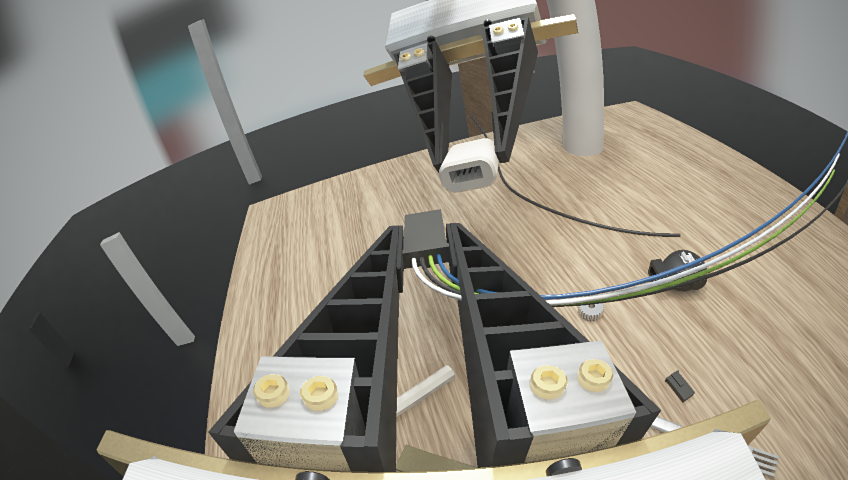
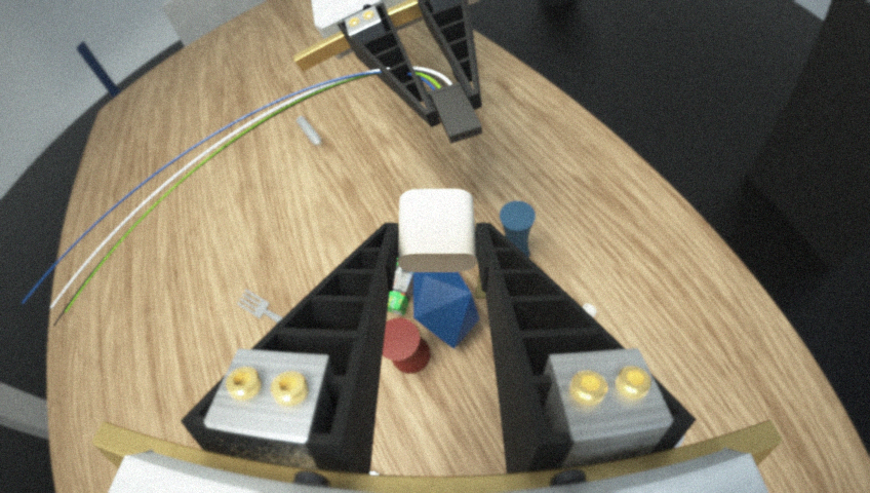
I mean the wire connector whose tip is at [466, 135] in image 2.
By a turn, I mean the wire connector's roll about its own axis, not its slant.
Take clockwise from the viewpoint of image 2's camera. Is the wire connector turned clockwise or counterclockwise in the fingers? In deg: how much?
7 degrees clockwise
